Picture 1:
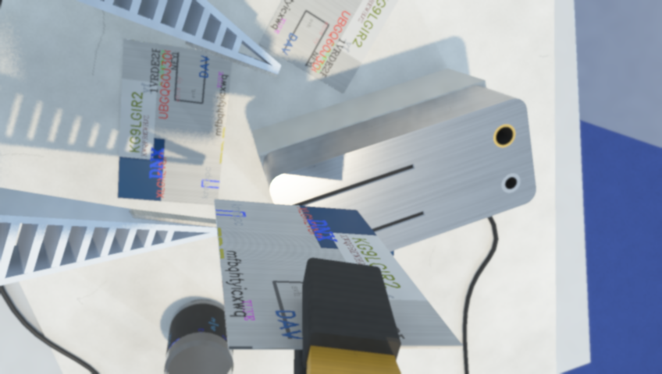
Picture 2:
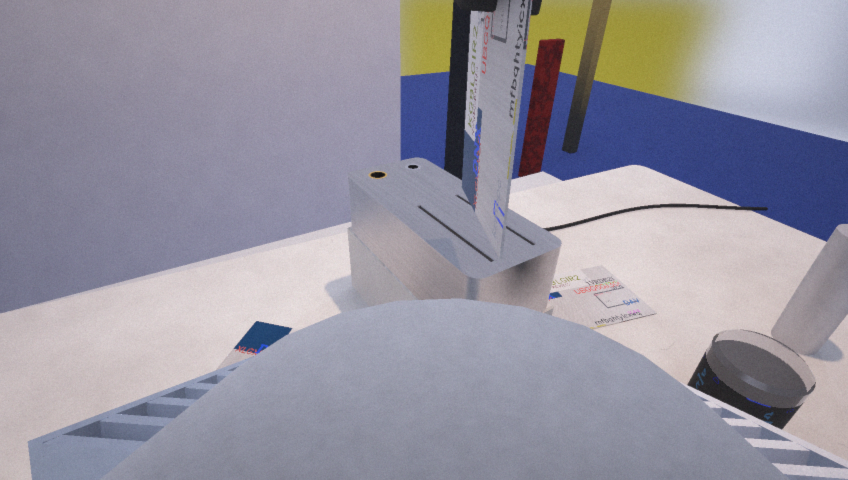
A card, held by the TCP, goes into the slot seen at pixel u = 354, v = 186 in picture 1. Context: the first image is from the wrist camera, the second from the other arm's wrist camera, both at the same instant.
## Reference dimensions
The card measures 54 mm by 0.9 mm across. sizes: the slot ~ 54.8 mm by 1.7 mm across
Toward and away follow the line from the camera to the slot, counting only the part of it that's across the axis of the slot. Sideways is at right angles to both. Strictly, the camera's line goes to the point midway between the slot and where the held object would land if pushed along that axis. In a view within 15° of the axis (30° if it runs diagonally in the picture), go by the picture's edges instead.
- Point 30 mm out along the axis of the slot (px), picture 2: (456, 167)
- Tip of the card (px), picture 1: (288, 205)
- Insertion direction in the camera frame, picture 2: [-0.03, 0.84, 0.54]
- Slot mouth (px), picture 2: (452, 230)
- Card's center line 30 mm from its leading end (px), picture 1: (303, 239)
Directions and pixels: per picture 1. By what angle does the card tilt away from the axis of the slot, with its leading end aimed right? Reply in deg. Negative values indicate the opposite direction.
-2
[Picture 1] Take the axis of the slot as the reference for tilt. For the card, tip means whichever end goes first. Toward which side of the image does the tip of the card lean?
Left
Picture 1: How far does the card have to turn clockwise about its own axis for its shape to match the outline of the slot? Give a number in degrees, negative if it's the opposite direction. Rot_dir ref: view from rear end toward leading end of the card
-26
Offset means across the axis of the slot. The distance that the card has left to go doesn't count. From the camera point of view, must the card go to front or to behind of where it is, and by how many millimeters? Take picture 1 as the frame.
To behind, 17.0 mm
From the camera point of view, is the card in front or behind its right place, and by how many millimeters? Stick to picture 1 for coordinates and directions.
In front, 17.0 mm
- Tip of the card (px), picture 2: (478, 218)
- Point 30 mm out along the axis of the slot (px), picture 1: (373, 213)
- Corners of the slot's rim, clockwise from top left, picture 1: (294, 204), (411, 165), (412, 168), (295, 208)
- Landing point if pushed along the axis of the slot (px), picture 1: (280, 183)
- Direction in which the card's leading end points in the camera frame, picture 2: [0.00, 0.86, 0.51]
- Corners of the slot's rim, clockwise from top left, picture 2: (418, 206), (421, 205), (493, 259), (490, 260)
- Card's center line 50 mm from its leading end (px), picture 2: (490, 68)
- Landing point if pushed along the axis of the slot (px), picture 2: (472, 272)
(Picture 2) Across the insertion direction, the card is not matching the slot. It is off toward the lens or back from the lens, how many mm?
Toward the lens, 30.0 mm.
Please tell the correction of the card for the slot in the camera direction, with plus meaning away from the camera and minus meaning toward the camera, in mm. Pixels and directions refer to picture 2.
+30.0 mm
